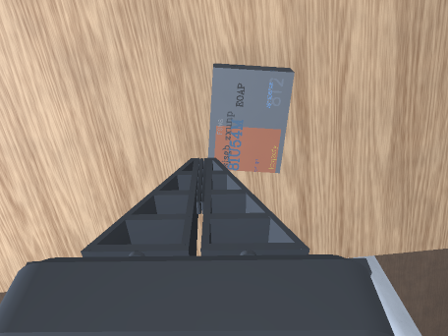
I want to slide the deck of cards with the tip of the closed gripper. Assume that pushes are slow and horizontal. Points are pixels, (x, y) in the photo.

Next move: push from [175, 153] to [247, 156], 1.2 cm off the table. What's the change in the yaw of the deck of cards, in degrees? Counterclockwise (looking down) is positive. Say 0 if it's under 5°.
37
